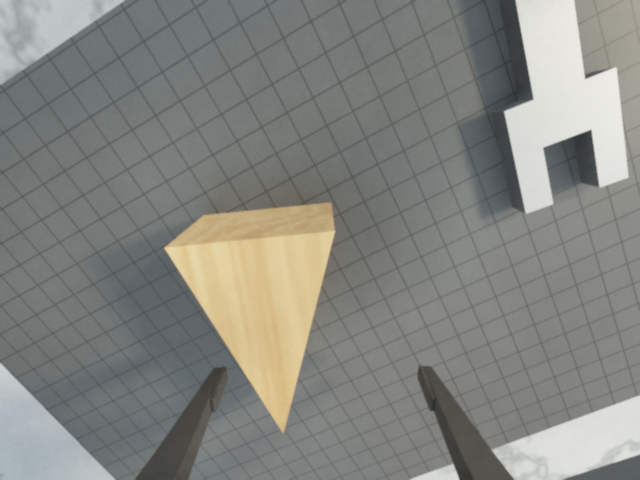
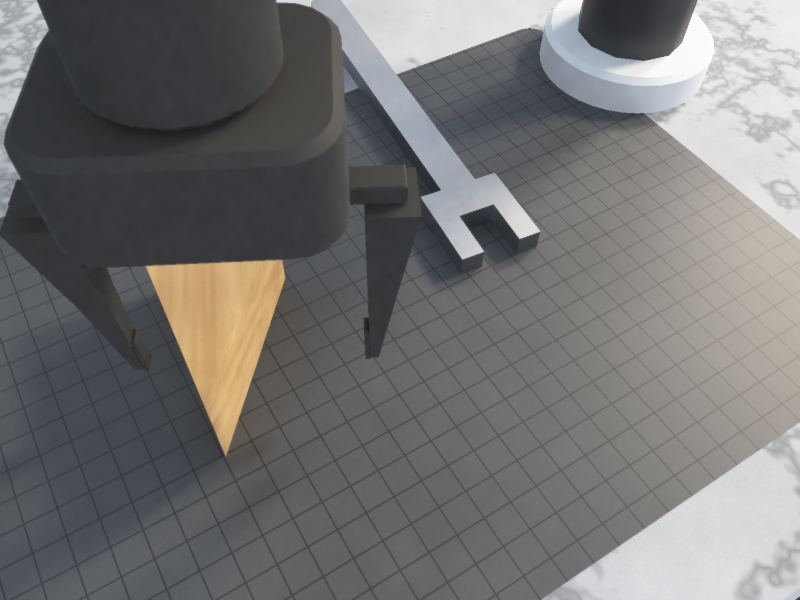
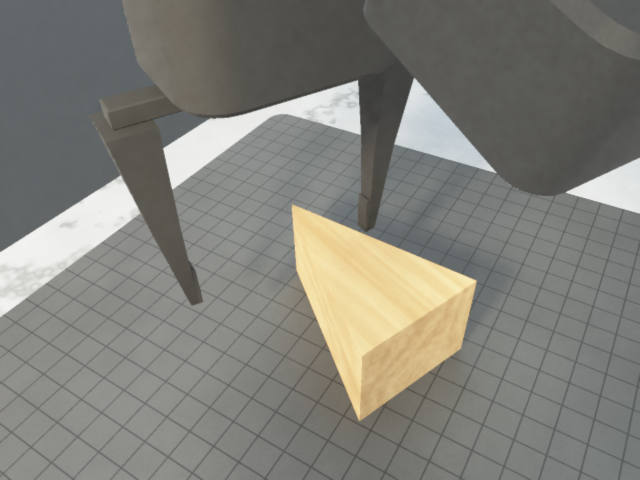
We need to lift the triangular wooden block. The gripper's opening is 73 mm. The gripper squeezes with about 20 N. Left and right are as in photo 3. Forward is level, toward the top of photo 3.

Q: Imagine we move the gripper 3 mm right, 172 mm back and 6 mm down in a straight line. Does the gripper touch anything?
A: Yes
